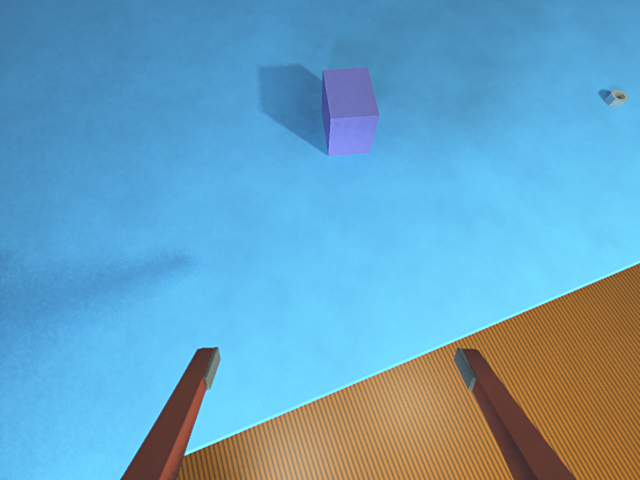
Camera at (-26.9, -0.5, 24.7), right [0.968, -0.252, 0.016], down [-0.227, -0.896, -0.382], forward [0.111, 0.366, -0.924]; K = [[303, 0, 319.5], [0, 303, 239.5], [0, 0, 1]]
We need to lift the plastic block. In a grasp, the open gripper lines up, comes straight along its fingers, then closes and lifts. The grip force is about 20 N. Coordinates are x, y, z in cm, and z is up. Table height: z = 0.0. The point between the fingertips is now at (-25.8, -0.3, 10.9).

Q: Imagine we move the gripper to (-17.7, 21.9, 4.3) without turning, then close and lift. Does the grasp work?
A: Yes
